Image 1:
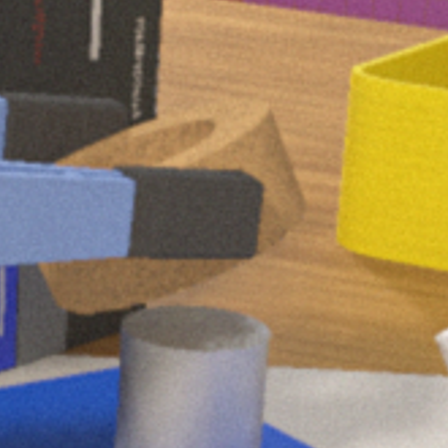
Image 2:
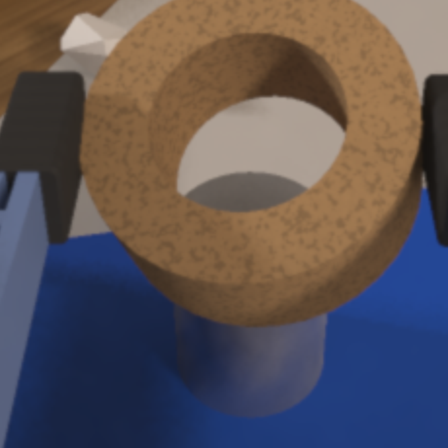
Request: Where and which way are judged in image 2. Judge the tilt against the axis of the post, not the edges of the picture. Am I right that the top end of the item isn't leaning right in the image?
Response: Yes

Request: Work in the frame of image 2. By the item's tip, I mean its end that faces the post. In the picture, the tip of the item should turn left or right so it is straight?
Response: left

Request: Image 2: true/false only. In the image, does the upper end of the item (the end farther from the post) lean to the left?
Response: true

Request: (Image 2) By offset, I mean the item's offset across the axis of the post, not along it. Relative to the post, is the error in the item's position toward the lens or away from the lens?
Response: Toward the lens

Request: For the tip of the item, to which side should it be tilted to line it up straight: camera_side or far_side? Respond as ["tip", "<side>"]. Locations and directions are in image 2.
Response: ["tip", "camera_side"]

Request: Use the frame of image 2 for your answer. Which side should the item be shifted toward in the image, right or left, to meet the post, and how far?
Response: Left, 2.2 mm
